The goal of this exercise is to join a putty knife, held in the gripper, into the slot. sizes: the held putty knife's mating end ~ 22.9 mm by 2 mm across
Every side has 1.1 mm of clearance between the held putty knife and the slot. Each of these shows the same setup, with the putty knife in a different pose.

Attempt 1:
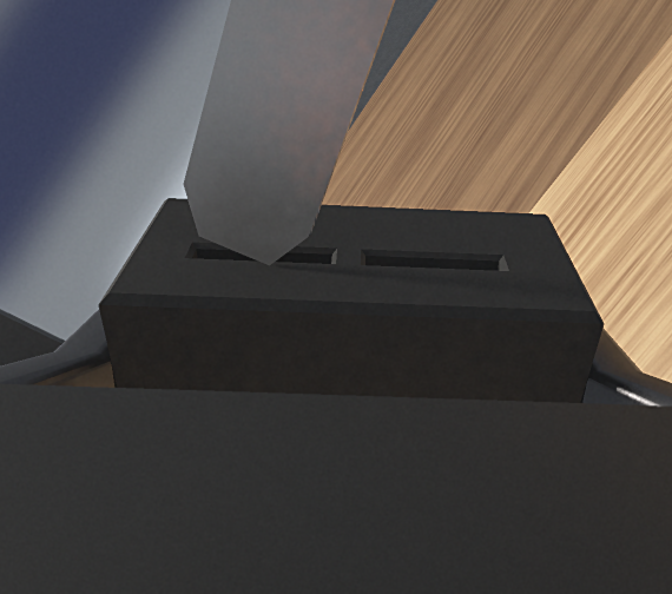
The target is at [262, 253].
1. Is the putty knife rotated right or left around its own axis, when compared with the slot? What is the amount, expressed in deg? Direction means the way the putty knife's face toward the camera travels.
Left, 11 degrees
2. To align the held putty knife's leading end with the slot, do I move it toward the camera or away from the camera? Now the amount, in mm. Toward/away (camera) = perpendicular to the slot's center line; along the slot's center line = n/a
Away, 2.2 mm
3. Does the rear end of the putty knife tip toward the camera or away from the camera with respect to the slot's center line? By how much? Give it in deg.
Away, 4 degrees
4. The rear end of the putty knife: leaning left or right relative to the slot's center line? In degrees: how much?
Right, 19 degrees
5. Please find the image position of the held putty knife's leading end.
[235, 249]

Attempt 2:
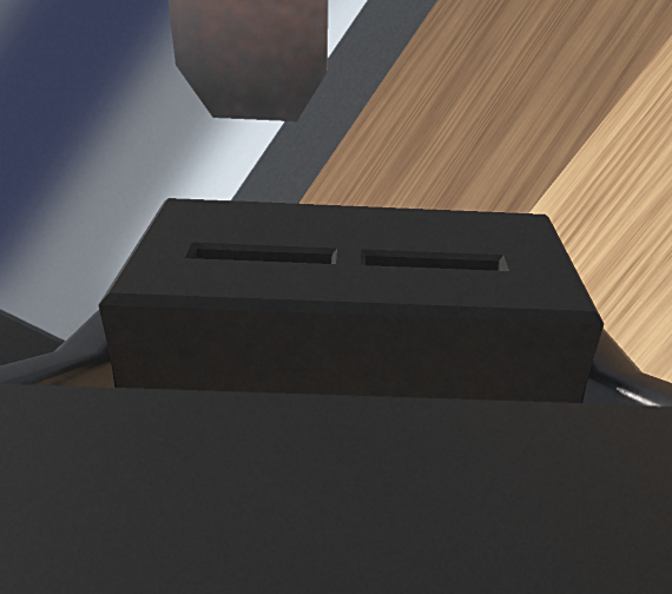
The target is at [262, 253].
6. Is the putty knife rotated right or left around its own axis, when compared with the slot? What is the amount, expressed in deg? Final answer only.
0 degrees
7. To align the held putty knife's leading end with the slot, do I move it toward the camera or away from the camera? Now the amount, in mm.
0.0 mm
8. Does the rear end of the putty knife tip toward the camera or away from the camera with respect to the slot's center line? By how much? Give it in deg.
0 degrees
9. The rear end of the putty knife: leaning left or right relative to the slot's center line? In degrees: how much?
0 degrees
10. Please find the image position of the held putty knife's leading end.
[255, 118]

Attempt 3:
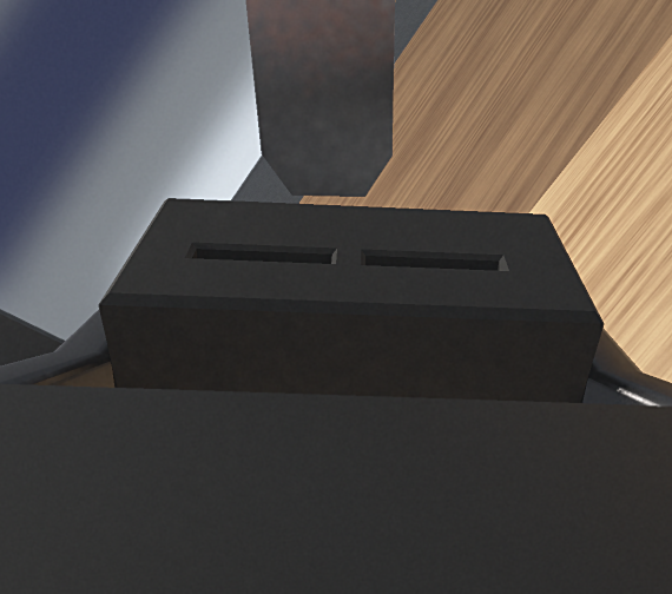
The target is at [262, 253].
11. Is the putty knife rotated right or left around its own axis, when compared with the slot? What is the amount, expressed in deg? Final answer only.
Left, 3 degrees
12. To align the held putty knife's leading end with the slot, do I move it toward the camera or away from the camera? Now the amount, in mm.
Toward, 4.8 mm
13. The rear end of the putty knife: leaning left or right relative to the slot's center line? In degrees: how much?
Left, 3 degrees
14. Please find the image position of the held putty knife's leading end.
[328, 195]

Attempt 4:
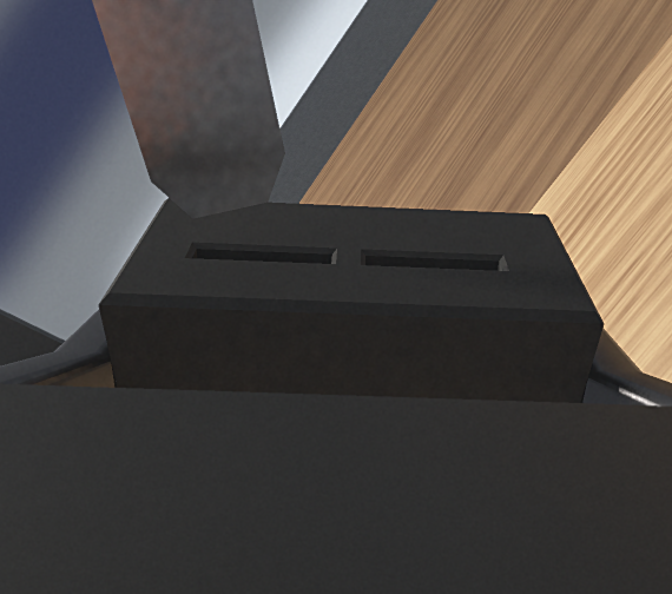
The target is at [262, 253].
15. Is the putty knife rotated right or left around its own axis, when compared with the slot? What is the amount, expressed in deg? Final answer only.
Right, 15 degrees
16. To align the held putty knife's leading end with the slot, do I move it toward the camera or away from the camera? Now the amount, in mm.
Toward, 2.8 mm
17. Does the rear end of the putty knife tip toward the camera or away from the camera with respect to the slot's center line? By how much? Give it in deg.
Away, 7 degrees
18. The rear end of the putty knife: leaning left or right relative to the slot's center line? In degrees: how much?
Left, 10 degrees
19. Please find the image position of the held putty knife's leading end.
[230, 209]

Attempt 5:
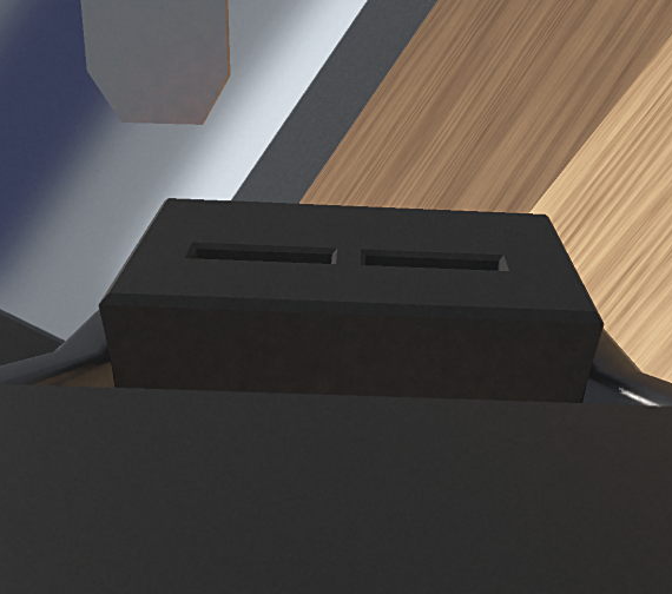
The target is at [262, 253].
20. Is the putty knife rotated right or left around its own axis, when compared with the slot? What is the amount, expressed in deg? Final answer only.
Left, 2 degrees
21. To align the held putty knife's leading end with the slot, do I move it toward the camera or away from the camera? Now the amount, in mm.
Toward, 8.0 mm
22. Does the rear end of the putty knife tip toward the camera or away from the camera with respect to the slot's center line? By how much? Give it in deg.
Away, 18 degrees
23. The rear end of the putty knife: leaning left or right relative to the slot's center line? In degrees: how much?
Right, 3 degrees
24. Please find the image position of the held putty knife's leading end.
[162, 123]

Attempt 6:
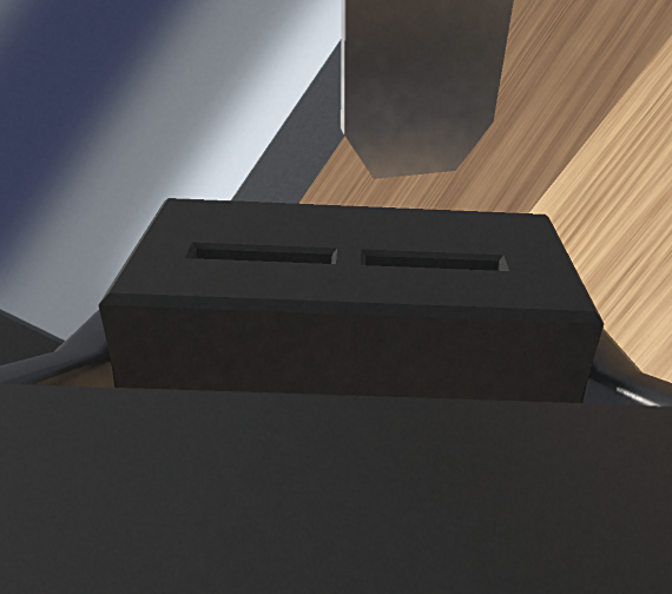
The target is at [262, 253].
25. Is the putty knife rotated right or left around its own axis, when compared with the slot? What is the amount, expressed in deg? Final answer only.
Right, 15 degrees
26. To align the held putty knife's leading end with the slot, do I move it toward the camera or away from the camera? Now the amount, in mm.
Away, 9.2 mm
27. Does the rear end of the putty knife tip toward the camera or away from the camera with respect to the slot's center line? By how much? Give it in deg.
Toward, 7 degrees
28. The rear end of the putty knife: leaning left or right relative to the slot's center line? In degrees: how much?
Left, 1 degree
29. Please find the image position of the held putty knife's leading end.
[414, 173]

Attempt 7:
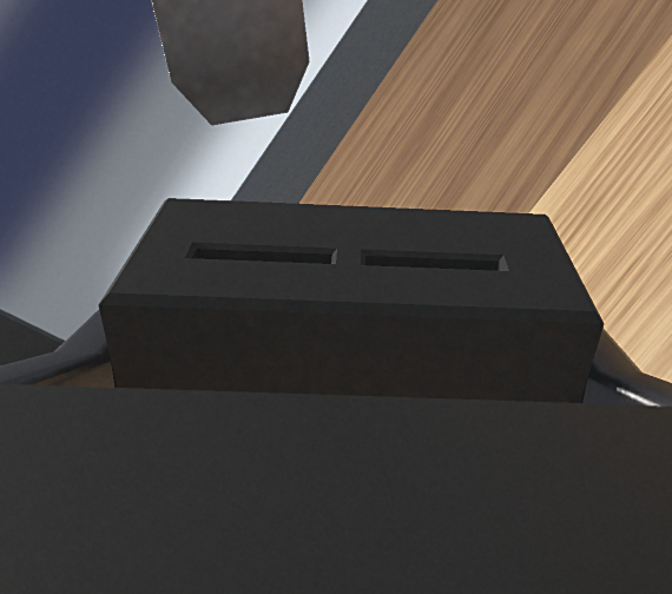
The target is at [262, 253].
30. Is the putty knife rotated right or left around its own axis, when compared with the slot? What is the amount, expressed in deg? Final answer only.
Right, 19 degrees
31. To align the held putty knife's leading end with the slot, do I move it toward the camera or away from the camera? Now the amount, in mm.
Toward, 8.0 mm
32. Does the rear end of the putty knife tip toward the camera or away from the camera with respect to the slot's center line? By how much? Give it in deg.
Away, 1 degree
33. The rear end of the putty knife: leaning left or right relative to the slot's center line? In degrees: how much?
Left, 7 degrees
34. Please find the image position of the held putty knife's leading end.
[249, 118]
